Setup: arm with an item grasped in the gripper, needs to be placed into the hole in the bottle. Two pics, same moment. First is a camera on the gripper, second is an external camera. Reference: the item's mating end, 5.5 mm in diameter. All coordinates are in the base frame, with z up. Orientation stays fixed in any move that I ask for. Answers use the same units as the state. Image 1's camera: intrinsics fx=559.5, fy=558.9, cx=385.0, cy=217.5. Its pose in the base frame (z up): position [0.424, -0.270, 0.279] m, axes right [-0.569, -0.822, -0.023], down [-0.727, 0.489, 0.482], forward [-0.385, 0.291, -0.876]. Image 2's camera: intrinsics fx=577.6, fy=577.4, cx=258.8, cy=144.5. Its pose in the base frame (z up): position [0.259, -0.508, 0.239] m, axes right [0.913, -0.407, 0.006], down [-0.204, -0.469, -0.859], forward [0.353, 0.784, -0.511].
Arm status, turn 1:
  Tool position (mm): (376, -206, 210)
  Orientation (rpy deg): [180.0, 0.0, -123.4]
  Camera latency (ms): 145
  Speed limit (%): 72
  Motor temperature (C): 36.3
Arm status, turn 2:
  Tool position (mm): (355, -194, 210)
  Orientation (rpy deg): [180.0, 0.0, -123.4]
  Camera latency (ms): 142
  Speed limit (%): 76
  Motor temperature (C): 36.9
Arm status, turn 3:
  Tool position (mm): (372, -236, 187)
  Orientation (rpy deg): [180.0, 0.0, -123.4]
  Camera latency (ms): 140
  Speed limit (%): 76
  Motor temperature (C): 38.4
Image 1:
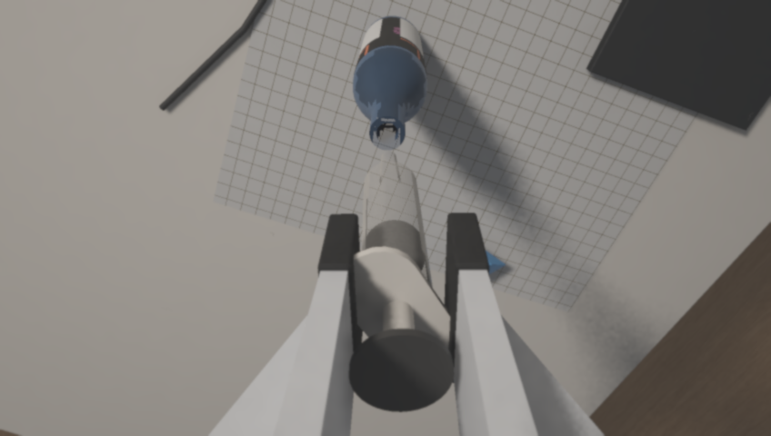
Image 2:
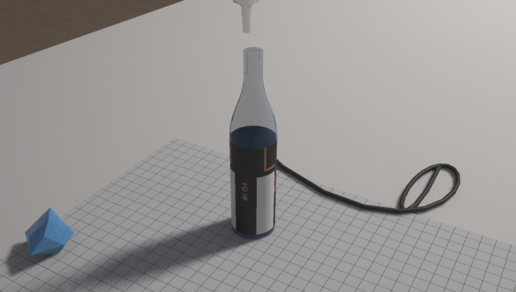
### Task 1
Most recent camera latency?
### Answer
140 ms
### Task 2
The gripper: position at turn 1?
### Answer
(376, -206, 210)
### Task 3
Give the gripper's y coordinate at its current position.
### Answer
-236
